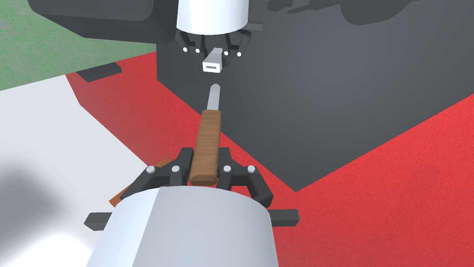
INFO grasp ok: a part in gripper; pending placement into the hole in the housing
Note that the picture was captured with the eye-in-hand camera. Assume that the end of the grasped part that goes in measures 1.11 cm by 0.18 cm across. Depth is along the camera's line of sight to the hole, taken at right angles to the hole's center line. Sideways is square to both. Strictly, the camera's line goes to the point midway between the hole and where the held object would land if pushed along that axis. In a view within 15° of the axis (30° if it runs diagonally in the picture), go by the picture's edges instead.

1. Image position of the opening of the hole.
(211, 67)
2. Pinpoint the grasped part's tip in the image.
(215, 84)
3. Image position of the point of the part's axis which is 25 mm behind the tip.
(214, 94)
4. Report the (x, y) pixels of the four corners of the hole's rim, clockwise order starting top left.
(206, 65), (216, 66), (216, 69), (206, 68)
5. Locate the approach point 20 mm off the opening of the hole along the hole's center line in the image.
(206, 74)
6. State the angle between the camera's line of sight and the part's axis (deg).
26
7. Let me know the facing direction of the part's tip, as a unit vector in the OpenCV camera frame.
[-0.03, -0.68, 0.73]
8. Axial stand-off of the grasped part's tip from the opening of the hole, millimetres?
Unclear at this size: about 0 to 10 mm. A closer look would help.
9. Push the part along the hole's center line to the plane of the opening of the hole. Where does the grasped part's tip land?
(216, 83)
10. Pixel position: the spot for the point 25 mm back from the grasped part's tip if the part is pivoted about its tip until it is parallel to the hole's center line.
(210, 94)
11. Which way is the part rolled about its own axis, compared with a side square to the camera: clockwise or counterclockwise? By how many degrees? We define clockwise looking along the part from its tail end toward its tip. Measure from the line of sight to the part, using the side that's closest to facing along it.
10 deg counterclockwise
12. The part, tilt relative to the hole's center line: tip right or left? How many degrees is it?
8 deg left
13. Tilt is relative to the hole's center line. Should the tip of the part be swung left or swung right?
It should be swung right.
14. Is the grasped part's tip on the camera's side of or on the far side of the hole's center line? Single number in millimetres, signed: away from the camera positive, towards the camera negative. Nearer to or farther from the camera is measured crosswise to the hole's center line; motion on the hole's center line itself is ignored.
+13.2
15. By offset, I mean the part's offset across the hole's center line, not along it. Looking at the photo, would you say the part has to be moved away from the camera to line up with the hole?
No
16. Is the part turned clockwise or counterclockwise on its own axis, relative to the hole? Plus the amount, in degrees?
0 deg
